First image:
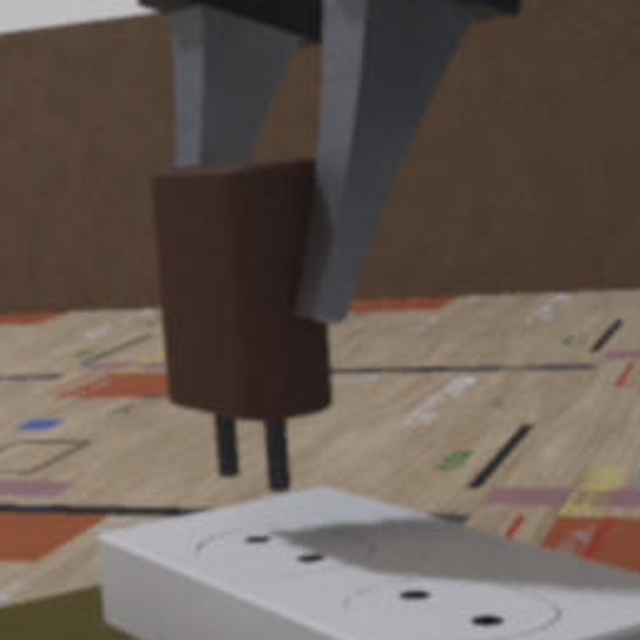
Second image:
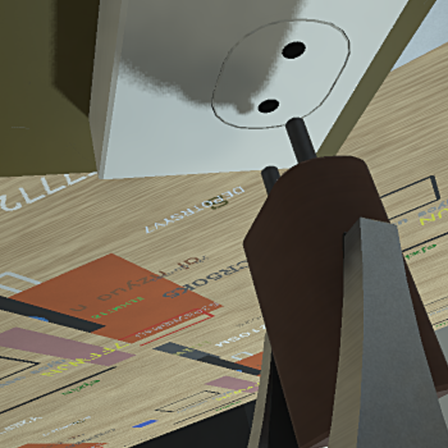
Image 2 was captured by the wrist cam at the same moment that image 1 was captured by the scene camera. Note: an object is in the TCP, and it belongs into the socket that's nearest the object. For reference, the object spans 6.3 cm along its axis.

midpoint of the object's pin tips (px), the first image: (253, 482)
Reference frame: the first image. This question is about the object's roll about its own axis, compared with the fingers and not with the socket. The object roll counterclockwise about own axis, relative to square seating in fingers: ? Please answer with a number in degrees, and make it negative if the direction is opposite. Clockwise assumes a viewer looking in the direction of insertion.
0
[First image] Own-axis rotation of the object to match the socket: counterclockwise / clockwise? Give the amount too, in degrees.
0 deg
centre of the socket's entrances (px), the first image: (283, 548)
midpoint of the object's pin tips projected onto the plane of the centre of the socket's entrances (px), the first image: (257, 539)
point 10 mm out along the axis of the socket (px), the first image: (280, 499)
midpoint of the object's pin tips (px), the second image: (280, 146)
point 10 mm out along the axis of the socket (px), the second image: (292, 114)
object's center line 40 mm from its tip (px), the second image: (334, 306)
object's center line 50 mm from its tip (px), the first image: (235, 234)
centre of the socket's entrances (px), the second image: (280, 79)
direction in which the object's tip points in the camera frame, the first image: [0.11, 0.97, 0.23]
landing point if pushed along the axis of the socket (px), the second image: (267, 106)
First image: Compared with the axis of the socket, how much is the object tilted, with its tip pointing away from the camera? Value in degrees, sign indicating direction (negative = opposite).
0
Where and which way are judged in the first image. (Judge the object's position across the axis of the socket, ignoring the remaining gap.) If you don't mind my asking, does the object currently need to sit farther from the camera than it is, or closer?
closer
